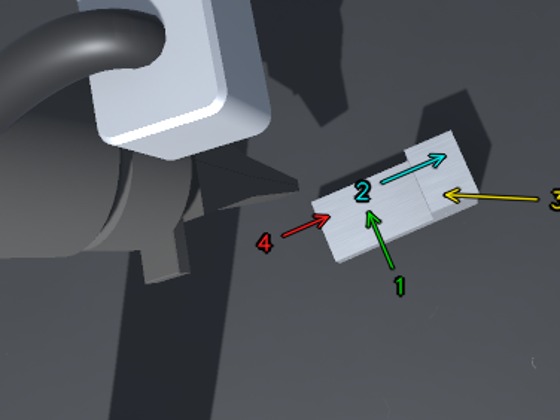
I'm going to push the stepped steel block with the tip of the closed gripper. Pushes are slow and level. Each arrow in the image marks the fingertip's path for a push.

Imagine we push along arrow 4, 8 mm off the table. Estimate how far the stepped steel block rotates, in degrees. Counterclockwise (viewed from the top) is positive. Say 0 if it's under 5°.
0
